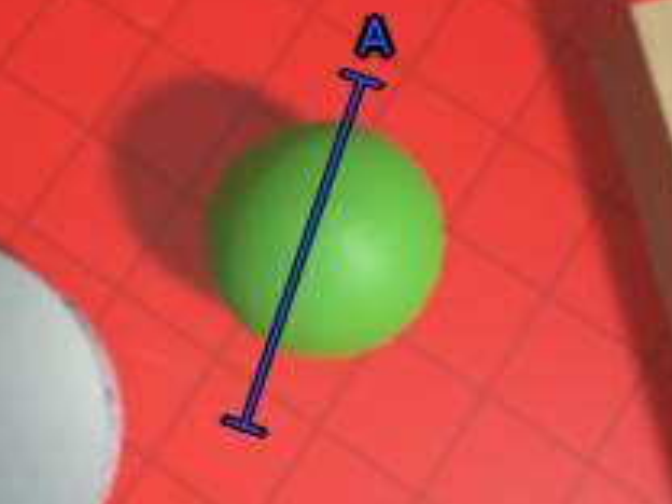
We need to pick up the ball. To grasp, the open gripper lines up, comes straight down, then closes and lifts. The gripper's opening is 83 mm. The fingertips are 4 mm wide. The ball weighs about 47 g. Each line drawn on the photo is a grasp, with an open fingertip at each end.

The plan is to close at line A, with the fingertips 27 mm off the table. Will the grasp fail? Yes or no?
No
